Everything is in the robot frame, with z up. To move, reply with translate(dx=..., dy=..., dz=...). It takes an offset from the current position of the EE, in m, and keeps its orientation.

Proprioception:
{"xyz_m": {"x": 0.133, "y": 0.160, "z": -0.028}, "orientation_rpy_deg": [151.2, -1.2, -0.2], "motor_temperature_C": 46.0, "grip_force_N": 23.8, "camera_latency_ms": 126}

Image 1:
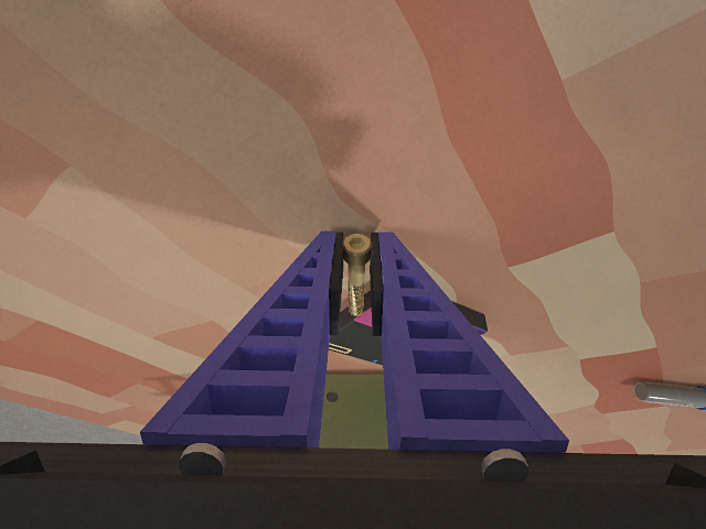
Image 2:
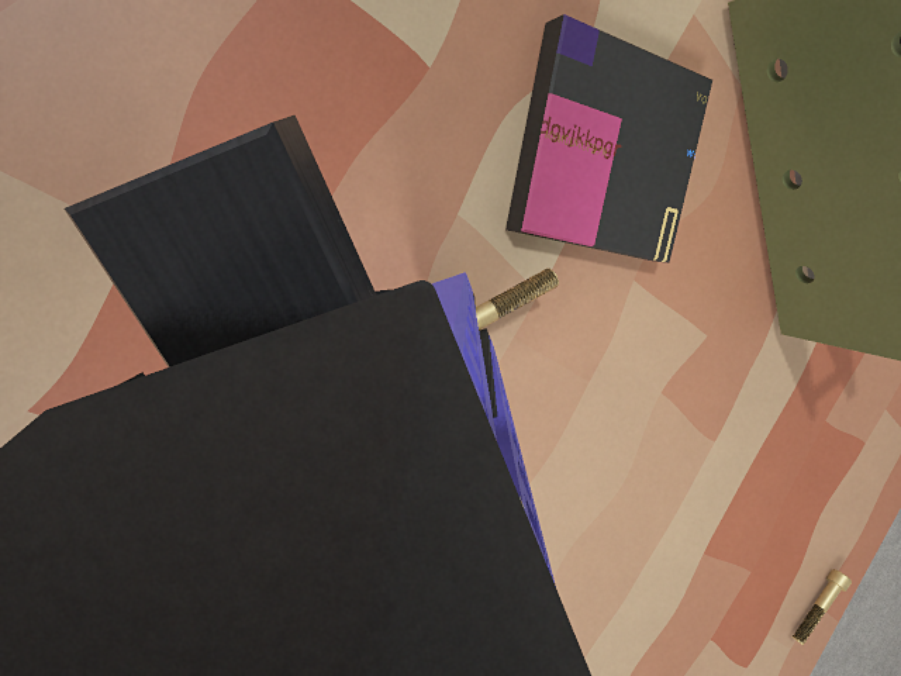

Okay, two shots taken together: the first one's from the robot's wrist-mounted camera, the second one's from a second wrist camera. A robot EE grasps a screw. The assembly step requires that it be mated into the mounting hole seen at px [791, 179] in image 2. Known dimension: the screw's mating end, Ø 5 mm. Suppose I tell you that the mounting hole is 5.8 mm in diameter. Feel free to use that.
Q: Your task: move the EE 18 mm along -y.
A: translate(dx=0.000, dy=-0.018, dz=0.000)
